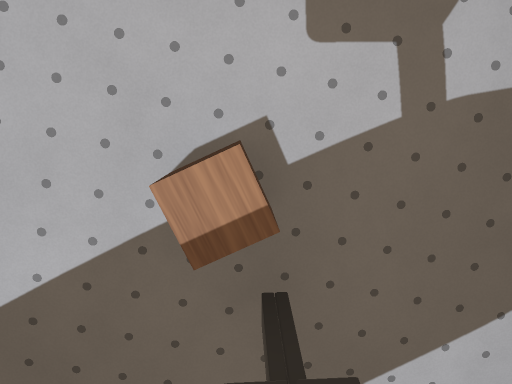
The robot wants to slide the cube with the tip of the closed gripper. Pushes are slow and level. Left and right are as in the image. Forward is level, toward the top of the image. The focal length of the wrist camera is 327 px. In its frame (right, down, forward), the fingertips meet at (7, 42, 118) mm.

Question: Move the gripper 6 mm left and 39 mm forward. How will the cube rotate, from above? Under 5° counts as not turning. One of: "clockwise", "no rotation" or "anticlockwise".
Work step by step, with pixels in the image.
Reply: The push goes from (274, 307) to (256, 203).
In the image, it goes mostly up.
The center of mass is at (219, 198).
The push's line passes right of the center of mass.
Pushing up, right of the center of mass, turns it counterclockwise.
Answer: anticlockwise
